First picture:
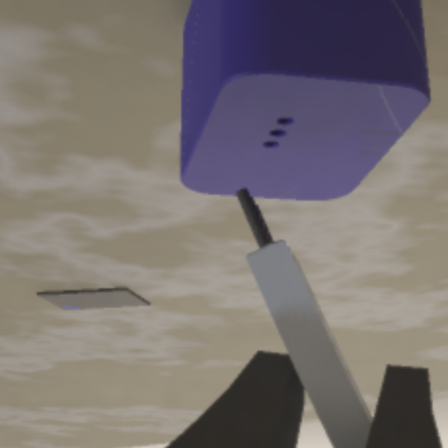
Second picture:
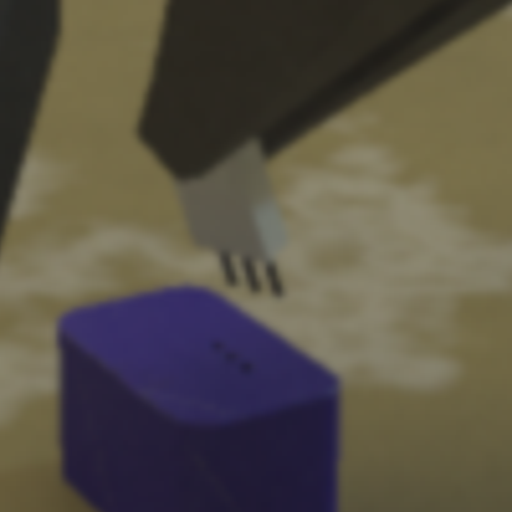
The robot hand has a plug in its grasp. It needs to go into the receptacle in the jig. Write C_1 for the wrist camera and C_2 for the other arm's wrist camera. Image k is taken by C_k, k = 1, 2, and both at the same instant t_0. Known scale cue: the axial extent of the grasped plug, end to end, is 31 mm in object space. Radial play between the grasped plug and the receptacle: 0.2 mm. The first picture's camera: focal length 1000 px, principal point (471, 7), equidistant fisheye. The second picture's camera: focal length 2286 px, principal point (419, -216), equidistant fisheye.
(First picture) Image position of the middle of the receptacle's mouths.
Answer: (278, 133)

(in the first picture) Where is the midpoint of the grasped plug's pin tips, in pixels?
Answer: (247, 199)

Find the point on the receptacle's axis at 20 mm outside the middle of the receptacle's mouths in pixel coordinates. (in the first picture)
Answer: (284, 301)

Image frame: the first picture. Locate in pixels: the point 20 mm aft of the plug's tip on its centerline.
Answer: (320, 361)

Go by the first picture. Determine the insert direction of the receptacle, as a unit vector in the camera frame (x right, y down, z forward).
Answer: [-0.11, -0.86, 0.49]

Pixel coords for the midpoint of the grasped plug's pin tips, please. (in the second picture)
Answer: (256, 289)

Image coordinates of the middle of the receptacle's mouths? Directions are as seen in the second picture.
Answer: (230, 356)

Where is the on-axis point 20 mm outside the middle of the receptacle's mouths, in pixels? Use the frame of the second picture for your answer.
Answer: (231, 210)

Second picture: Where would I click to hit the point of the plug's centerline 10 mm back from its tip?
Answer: (236, 228)

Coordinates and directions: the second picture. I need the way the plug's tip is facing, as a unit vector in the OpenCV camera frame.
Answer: [0.20, 0.87, 0.45]

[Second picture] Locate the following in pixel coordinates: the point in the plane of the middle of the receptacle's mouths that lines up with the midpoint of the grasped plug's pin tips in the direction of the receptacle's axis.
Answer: (255, 349)

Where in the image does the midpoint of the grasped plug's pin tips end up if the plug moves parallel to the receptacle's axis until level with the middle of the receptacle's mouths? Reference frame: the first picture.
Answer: (246, 131)

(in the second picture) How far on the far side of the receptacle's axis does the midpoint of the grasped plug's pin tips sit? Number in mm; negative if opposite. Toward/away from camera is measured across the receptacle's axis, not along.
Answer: 2

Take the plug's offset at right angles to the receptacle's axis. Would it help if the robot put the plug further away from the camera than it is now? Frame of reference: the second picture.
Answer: No

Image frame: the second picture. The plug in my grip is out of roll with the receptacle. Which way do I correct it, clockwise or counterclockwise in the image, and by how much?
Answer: Clockwise, by 23°.

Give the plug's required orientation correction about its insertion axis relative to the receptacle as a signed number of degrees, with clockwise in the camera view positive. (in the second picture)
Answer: 23°

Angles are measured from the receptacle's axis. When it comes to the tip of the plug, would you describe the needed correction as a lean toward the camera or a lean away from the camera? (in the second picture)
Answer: Toward

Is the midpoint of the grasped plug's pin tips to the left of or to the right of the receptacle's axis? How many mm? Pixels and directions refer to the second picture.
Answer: Right, 3 mm

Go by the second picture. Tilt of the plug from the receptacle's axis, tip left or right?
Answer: Right

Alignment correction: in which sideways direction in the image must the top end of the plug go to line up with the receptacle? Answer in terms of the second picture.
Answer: Right
